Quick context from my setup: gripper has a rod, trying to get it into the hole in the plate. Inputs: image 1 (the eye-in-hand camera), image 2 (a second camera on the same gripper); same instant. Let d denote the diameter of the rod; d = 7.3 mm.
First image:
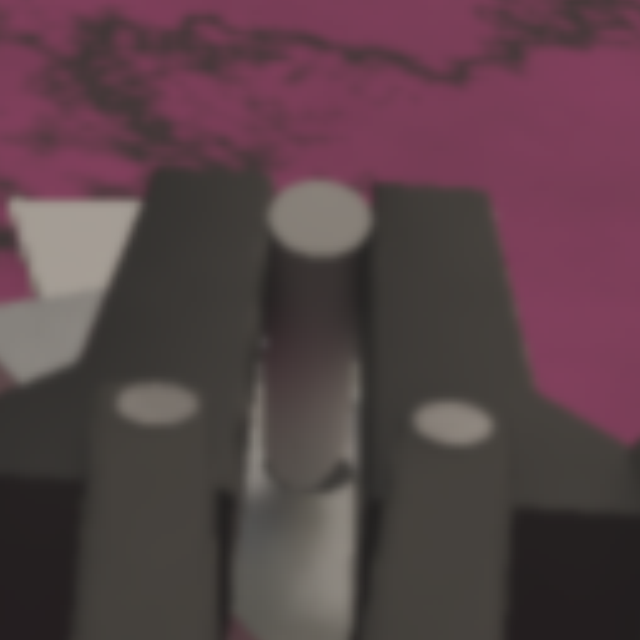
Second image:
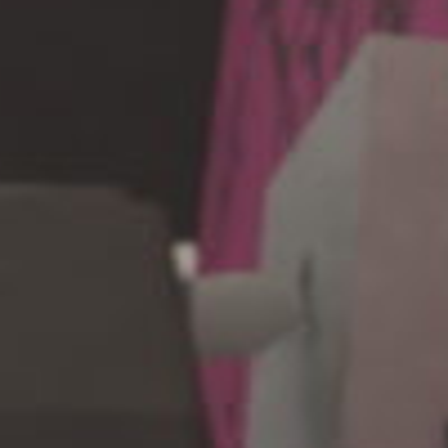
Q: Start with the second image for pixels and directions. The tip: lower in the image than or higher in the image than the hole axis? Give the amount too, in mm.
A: lower, 1.3 mm

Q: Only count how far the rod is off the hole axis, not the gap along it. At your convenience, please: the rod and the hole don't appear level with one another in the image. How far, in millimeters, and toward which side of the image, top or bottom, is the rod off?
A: Toward the bottom, 1.3 mm

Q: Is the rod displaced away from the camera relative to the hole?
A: No

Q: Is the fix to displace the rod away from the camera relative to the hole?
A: Yes

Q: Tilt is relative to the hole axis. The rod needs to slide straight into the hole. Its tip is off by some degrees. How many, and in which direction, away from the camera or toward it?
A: 18 degrees, away from the camera.

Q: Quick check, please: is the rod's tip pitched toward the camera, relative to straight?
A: No

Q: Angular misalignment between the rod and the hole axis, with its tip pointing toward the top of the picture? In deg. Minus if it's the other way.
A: +13

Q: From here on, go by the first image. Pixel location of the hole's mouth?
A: (307, 468)

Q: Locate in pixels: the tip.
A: (301, 470)

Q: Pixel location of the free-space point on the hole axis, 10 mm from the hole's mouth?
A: (324, 364)

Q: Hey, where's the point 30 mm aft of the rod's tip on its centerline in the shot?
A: (319, 222)

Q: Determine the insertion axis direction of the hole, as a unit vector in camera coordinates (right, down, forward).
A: [-0.17, 0.90, 0.40]

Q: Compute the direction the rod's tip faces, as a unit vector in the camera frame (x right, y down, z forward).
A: [-0.10, 0.70, 0.70]

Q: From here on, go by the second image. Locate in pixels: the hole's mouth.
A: (304, 293)

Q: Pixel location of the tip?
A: (295, 306)

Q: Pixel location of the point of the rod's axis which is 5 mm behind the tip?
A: (244, 314)

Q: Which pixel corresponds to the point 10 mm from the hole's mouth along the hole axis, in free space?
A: (193, 281)

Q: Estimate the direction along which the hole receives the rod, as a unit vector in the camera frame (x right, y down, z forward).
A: [0.99, 0.10, 0.08]

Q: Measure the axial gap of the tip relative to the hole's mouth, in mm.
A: 0.8 mm

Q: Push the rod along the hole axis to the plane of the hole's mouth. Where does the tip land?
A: (304, 307)

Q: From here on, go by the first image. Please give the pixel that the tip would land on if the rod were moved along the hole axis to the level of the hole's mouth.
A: (300, 479)
